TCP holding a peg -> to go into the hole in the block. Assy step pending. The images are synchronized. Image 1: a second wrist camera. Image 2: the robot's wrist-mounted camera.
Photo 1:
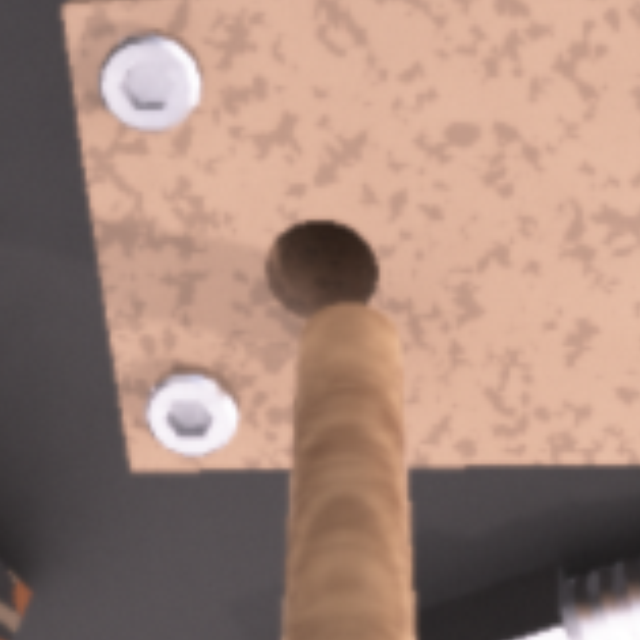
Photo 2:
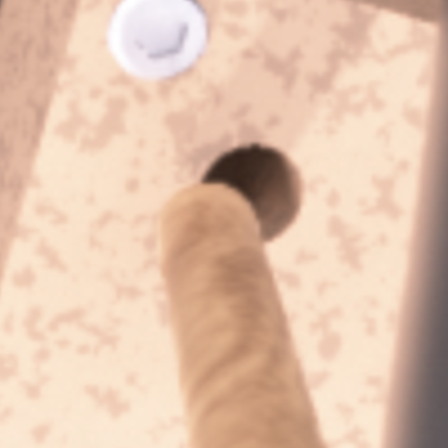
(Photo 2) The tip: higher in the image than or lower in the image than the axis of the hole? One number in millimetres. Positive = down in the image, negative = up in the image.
0.8
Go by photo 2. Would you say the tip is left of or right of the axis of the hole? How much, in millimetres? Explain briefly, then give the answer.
Tip at [205, 226], hole at [250, 196]
Gap along the axis ≈ 3.6 mm
Pushed straight in, it lands at [194, 209]
Its miss has a component of 56.6 px left
Scale that way ≈ 13.69 px/mm
Offset = 56.6 / 13.69 = 4.1 mm
Answer: left, 4.1 mm
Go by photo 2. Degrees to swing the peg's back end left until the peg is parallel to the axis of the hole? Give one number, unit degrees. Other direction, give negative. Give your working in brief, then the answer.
Tip at [205, 226]
30 mm back along its center line: [253, 433]
If it were straight, that would be at [329, 414]
The difference has a component of 74.4 px left
At about 18.16 px/mm, that's 74.4 / 18.16 = 4.1 mm
Its back end leans asin(4.1 / 30) = 8° that way, so its tip points right
Answer: -8
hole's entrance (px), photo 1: [322, 271]
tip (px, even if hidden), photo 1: [349, 342]
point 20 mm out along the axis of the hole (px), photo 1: [289, 409]
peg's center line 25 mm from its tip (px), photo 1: [348, 590]
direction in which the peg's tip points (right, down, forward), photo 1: [0.00, -0.68, 0.73]
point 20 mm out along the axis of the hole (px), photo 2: [331, 299]
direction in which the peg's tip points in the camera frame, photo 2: [-0.07, -0.57, 0.82]
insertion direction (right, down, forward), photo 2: [-0.21, -0.54, 0.82]
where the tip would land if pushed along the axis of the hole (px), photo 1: [353, 319]
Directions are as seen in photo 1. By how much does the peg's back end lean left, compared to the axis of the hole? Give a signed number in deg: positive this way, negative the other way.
-6
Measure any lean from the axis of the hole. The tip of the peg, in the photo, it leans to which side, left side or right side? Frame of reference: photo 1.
left
